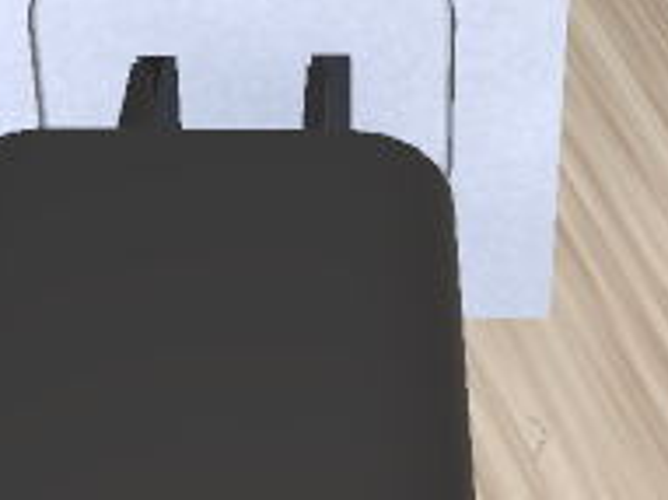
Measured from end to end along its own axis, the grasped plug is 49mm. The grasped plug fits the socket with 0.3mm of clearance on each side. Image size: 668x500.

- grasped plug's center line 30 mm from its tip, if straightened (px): (181, 457)
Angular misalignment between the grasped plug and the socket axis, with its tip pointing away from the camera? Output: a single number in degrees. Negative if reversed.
0
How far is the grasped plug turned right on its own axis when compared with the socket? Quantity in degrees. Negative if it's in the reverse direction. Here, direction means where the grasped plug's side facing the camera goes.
+1
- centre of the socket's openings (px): (245, 97)
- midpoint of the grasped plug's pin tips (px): (230, 96)
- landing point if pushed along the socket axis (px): (230, 94)
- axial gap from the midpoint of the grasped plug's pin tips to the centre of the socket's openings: 0 mm
